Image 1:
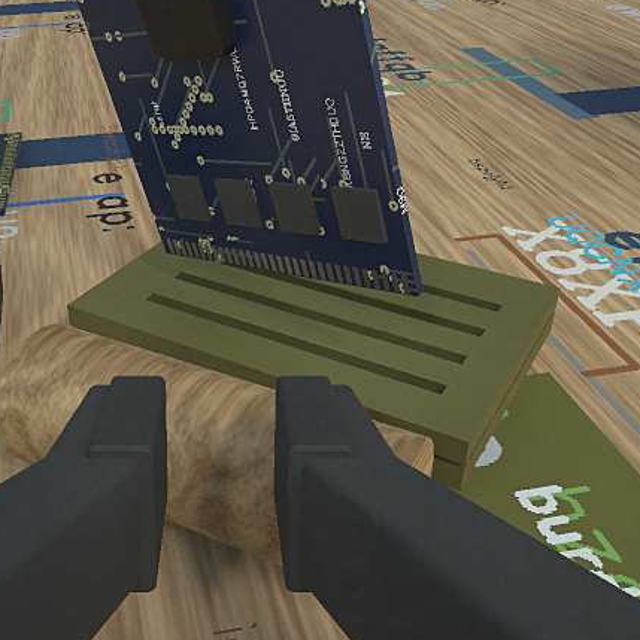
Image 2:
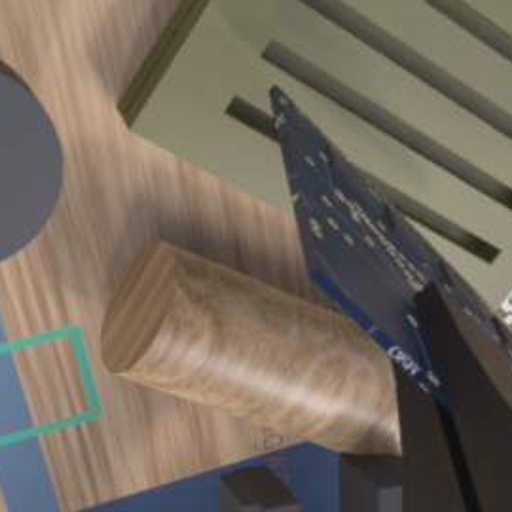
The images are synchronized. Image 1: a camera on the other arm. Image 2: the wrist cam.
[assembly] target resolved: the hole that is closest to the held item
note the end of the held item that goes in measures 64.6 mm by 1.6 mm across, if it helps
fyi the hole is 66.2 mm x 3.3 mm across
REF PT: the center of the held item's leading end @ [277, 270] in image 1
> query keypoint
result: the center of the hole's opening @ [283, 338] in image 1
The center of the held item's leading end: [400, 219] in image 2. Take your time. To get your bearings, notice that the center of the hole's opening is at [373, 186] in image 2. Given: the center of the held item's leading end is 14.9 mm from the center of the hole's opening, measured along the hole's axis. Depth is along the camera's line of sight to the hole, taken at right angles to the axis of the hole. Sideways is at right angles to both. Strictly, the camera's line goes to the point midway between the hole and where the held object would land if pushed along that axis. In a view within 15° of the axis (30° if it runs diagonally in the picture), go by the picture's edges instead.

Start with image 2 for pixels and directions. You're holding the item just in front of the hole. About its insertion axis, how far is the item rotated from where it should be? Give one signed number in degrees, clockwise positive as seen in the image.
+12°
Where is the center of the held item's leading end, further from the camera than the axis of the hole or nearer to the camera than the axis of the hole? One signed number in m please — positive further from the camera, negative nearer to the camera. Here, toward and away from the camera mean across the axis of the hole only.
-0.002
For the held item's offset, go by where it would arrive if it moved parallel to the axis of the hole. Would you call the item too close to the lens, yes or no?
Yes
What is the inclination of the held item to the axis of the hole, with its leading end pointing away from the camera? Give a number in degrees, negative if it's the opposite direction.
13
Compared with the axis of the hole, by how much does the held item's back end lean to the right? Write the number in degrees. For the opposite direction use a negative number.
-8
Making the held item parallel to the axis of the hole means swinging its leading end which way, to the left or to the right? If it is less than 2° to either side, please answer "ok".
left
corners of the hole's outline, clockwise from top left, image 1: [144, 298], [153, 292], [447, 384], [440, 393]
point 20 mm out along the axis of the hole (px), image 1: [285, 248]
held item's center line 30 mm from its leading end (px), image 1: [234, 120]
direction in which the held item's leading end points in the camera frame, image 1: [0.28, 0.84, 0.47]
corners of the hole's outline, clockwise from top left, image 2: [235, 95], [501, 250], [490, 264], [224, 112]
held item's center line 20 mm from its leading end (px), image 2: [422, 270]
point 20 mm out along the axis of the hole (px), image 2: [420, 236]
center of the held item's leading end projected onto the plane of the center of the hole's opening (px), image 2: [366, 183]
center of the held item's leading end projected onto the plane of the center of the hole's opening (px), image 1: [276, 335]
